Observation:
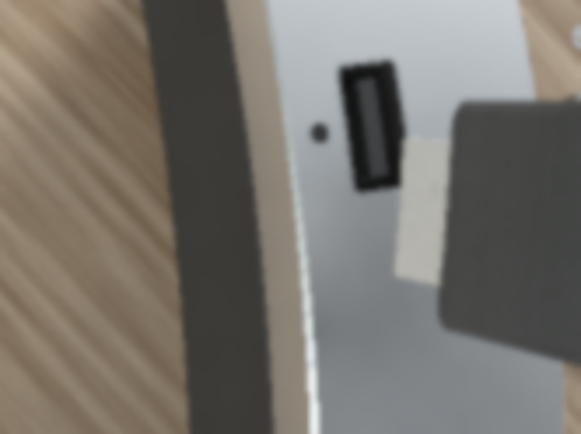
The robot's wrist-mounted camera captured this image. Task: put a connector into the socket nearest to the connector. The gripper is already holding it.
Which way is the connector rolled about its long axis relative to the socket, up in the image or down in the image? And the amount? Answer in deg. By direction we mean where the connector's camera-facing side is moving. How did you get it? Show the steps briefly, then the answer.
Across its leading end, its midline runs from (416, 277) to (426, 140)
Matched to the socket, that would run from (423, 276) to (418, 140)
So it's rolled about 9° up in the image
Answer: 9 degrees up
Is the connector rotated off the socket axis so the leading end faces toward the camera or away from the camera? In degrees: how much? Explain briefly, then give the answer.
Leading end at (422, 208)
10 mm back along its center line: (498, 218)
If it were straight, that would be at (464, 200)
The difference has a component of 32.6 px away from the camera
At about 10.97 px/mm, that's 32.6 / 10.97 = 3.0 mm
Its tail end leans asin(3.0 / 10) = 17° that way, so its leading end points toward the camera
Answer: 17 degrees toward
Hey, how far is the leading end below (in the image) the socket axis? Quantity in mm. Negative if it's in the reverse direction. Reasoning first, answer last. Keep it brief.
Leading end at (422, 208), socket at (375, 126)
Gap along the axis ≈ 12.5 mm
Pushed straight in, it lands at (378, 217)
Its miss has a component of 87.9 px down in the image
Scale that way ≈ 10.82 px/mm
Offset = 87.9 / 10.82 = 8.1 mm
Answer: 8.1
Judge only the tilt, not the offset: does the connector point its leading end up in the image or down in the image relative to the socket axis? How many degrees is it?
13 degrees up
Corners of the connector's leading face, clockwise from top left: (402, 138), (449, 142), (439, 277), (392, 276)
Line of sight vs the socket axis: 20 degrees
